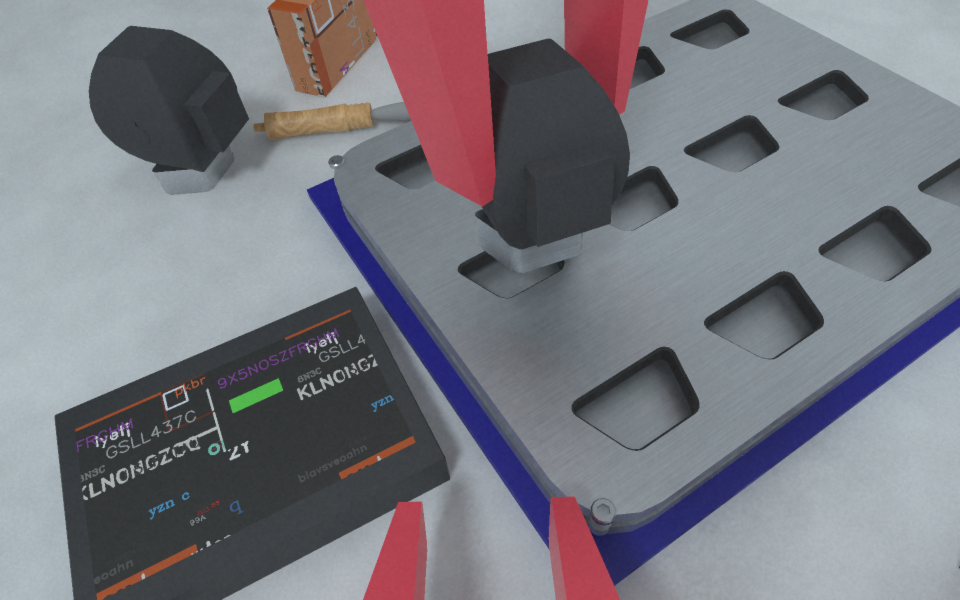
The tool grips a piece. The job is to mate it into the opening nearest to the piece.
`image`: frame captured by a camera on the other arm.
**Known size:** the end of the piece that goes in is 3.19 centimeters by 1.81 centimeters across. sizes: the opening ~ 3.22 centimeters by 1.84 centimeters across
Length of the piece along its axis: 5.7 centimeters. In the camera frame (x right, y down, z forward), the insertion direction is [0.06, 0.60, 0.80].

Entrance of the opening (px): (517, 262)
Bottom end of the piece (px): (537, 246)
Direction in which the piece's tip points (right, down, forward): [0.10, 0.70, 0.71]
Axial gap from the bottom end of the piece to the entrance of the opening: 6.3 mm
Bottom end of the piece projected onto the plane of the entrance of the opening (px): (537, 260)

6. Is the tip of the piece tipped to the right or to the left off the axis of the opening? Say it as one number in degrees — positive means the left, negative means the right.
-3

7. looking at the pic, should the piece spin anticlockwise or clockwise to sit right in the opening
anticlockwise

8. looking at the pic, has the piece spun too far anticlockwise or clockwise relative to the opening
clockwise

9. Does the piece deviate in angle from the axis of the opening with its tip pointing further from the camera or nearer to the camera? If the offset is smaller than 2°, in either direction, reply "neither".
Nearer

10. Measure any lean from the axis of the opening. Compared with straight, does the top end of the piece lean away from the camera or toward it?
away

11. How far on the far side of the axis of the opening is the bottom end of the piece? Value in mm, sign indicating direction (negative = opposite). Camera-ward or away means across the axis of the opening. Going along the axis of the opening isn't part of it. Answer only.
1.0

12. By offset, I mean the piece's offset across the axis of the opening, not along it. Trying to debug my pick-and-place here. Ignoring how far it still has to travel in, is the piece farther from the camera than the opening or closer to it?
Farther
